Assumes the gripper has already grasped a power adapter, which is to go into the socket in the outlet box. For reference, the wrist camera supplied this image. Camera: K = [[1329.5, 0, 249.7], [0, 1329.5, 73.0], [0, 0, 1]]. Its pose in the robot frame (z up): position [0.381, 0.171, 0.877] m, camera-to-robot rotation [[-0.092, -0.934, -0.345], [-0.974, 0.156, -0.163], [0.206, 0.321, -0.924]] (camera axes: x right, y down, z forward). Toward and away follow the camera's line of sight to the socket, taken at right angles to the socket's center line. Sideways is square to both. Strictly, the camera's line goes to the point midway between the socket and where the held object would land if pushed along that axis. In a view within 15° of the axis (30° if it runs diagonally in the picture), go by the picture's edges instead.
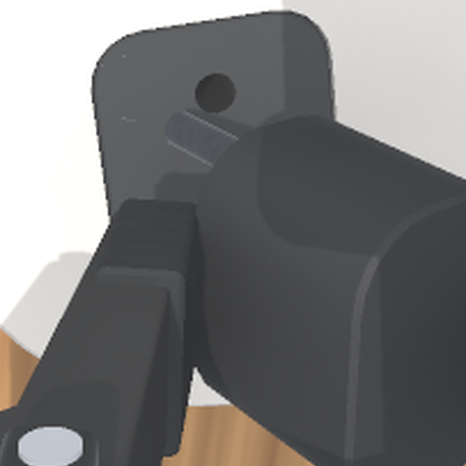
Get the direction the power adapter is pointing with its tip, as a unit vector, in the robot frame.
[0.06, 0.44, -0.89]
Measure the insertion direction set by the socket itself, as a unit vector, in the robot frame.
[0.00, 0.00, -1.00]
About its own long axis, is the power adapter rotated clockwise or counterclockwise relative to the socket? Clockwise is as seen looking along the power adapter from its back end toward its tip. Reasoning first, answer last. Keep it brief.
Across its tip, its midline runs from [176, 281] to [177, 111]
Matched to the socket, that would run from [184, 278] to [168, 113]
So it's rolled about 6° clockwise
Answer: clockwise
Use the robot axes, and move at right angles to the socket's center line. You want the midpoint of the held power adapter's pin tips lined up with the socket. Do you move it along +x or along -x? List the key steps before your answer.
Move right ≈ 7.2 mm, along [0.26, -0.96, 0.00]
Move to the far side ≈ 0.9 mm, along [-0.96, -0.26, 0.00]
x: 7.2 × 0.26 + 0.9 × -0.96 = 1.0 mm
Answer: +x
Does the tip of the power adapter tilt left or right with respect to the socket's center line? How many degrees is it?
left, 24 deg
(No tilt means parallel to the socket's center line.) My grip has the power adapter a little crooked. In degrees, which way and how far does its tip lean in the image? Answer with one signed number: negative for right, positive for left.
24°
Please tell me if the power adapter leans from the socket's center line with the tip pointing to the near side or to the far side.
near side
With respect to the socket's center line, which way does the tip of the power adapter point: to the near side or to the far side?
near side
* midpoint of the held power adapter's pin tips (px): [176, 198]
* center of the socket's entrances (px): [222, 161]
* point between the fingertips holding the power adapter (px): [349, 296]
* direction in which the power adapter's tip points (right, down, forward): [-0.62, -0.27, 0.73]
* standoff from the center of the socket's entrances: 6.1 mm
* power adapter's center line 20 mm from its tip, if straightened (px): [204, 272]
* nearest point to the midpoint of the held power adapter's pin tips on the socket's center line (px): [232, 180]
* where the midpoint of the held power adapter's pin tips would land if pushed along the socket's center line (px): [169, 178]
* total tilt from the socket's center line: 27 deg
